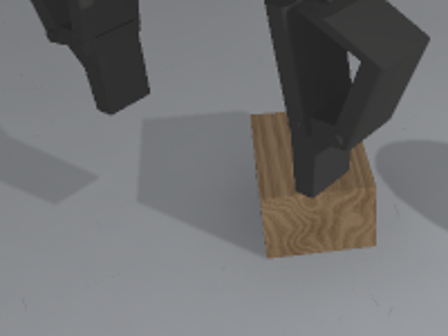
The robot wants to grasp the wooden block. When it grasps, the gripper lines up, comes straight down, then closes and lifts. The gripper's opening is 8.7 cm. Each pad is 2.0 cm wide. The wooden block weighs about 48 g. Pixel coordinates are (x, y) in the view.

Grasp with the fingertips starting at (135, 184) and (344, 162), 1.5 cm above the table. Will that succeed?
No.
